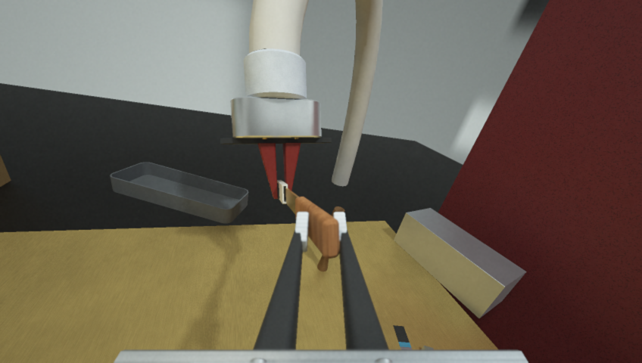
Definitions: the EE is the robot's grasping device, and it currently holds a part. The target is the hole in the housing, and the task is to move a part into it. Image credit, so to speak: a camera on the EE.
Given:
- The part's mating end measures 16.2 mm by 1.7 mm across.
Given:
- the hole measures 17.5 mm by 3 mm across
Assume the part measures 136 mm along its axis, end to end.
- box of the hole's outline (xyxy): [283, 185, 287, 202]
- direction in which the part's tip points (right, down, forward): [-0.30, -0.09, 0.95]
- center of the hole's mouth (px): (285, 194)
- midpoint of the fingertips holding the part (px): (320, 217)
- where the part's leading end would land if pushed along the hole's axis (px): (285, 194)
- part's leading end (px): (286, 195)
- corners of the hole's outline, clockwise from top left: (283, 186), (286, 185), (287, 202), (284, 202)
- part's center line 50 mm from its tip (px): (295, 204)
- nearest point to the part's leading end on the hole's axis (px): (286, 195)
